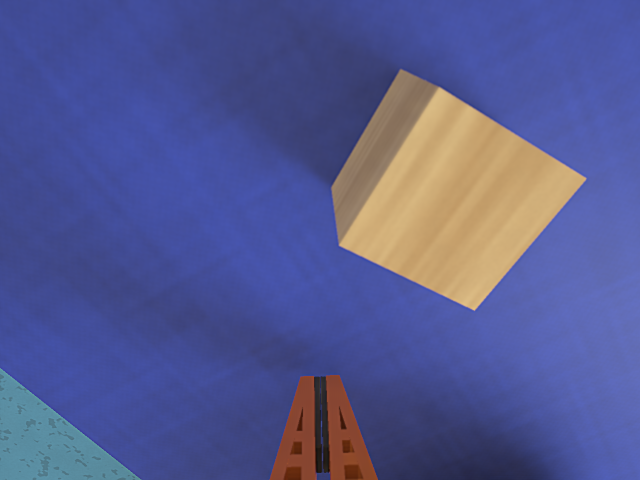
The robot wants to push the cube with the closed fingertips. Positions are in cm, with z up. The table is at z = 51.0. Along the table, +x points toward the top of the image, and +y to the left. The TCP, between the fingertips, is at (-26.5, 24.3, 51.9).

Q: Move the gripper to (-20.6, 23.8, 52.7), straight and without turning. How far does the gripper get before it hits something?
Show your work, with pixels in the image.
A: Path of the gripper's tip: (320, 388) to (344, 220)
Height above the table: 0.9 cm to 1.7 cm
After 5.1 cm, a finger hits the cube at (388, 265).
Answer: About 5.1 cm
